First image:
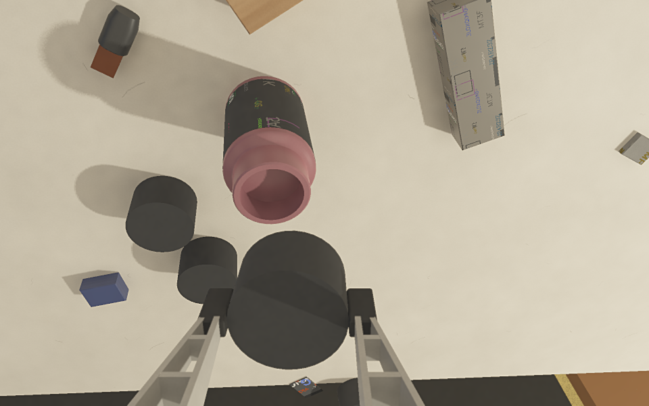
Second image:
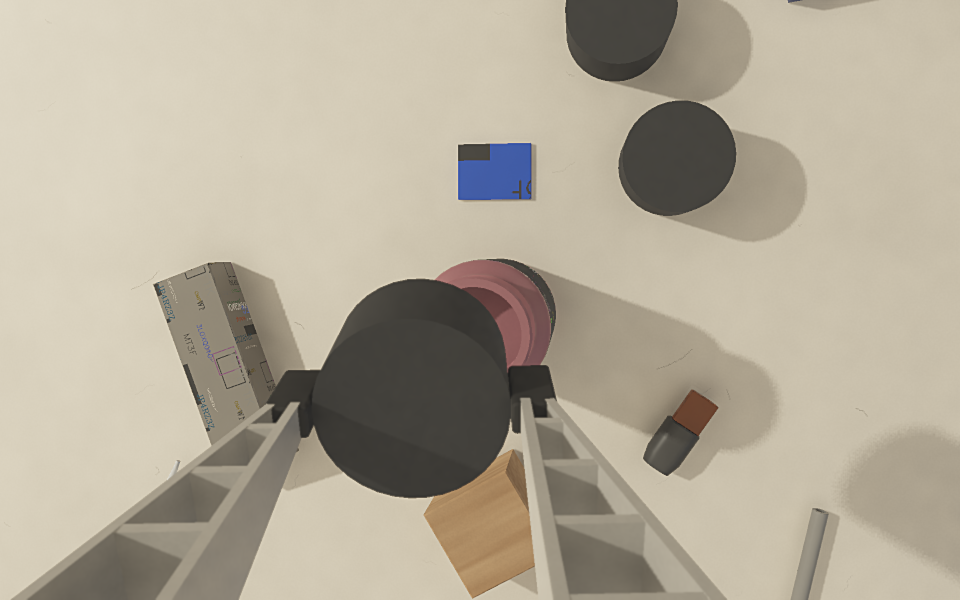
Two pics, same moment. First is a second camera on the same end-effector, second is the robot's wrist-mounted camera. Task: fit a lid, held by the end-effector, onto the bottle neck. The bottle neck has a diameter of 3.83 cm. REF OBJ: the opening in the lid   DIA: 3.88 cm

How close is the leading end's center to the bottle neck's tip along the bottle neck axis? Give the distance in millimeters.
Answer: 54 mm
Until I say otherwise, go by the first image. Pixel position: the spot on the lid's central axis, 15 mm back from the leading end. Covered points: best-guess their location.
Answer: (290, 299)
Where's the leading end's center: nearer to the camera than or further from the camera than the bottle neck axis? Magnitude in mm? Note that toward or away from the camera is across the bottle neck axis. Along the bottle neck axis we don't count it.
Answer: 0 mm
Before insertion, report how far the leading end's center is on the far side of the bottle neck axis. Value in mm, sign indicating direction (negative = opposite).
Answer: 0
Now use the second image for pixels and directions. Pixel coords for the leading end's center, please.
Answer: (421, 359)
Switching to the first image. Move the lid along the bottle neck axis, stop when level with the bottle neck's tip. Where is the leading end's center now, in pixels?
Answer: (283, 194)
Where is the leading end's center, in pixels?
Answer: (292, 277)
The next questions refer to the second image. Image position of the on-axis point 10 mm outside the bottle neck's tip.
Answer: (468, 338)
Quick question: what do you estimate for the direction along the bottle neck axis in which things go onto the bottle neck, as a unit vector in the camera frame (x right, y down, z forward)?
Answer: [0.14, -0.06, 0.99]
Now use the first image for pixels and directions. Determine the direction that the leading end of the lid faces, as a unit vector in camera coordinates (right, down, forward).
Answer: [0.00, -0.41, 0.91]
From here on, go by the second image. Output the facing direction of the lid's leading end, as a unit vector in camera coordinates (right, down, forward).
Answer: [0.00, -0.31, 0.95]
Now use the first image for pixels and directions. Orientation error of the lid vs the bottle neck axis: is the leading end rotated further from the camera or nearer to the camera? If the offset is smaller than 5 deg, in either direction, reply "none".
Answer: Further
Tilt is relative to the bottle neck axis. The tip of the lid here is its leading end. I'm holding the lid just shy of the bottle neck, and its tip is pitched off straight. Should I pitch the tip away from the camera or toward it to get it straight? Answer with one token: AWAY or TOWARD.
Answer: TOWARD
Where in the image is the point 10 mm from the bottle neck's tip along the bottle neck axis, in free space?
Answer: (273, 208)
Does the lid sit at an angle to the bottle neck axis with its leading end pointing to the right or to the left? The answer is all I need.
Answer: Right
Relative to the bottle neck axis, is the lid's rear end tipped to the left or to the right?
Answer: Left
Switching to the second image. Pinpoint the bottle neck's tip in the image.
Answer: (473, 335)
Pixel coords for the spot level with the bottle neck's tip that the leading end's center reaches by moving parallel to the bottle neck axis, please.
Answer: (457, 334)
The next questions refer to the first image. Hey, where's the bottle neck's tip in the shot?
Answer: (272, 195)
